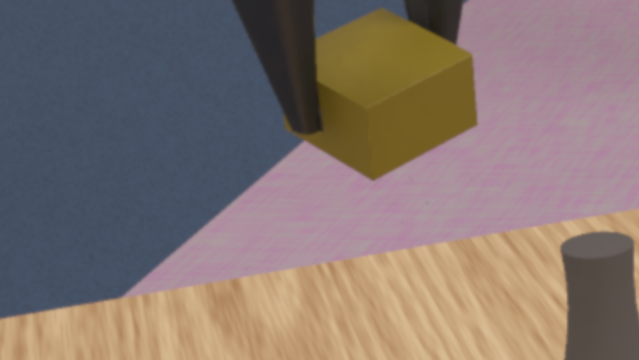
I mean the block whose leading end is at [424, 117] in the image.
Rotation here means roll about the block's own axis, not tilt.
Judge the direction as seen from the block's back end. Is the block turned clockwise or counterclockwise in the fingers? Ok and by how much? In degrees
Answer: clockwise, 9°
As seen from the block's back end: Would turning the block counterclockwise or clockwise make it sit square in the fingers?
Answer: counterclockwise
